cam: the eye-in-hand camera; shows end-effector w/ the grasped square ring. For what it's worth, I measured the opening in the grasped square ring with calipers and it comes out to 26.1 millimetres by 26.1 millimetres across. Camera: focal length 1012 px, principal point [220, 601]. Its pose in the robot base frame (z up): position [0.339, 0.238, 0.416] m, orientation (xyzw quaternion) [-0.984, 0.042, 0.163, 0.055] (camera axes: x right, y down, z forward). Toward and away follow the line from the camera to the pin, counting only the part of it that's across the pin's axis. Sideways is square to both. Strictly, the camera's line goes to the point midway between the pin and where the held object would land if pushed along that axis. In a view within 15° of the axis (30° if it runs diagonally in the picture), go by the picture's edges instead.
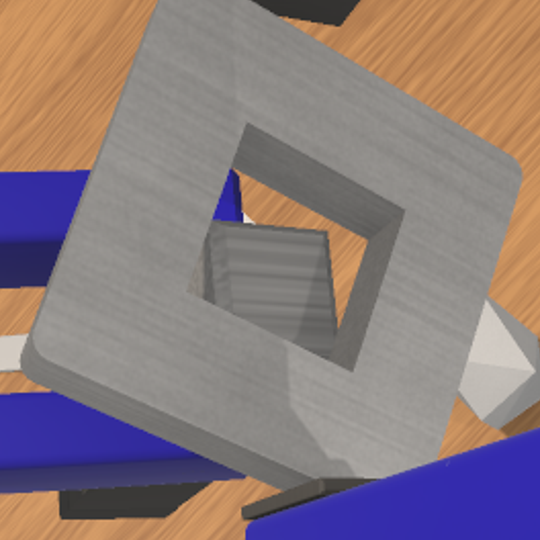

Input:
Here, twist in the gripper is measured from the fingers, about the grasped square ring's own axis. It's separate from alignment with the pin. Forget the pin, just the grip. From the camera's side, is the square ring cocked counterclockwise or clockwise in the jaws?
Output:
clockwise

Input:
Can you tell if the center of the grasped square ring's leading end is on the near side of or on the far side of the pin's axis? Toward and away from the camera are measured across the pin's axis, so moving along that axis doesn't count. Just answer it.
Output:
Near side

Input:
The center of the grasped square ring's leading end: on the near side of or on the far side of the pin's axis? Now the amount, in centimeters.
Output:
Near side, 0.40 cm

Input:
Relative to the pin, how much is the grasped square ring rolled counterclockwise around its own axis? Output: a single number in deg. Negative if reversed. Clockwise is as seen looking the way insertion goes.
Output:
-23

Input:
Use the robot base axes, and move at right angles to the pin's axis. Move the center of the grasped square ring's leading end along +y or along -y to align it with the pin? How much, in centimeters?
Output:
+y, 0.17 cm

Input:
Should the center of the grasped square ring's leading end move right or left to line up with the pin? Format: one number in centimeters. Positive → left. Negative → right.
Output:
-0.17

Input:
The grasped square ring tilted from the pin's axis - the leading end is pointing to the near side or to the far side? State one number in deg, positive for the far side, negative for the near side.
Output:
5

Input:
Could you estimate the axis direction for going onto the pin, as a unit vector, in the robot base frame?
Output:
[-0.63, 0.00, -0.77]

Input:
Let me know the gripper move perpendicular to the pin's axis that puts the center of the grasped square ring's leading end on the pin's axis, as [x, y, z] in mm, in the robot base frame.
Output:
[3.1, 1.7, -2.5]

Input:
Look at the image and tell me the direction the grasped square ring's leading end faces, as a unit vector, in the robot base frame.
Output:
[-0.62, 0.09, -0.78]
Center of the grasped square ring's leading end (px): [268, 277]
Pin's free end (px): [280, 281]
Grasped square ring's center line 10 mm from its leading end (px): [295, 253]
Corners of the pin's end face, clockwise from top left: [225, 226], [323, 235], [333, 336], [235, 330]
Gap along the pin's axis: 0.44 cm
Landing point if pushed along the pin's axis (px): [257, 290]
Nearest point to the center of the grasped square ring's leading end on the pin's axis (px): [292, 269]
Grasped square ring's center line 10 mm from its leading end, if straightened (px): [296, 246]
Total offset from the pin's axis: 0.43 cm
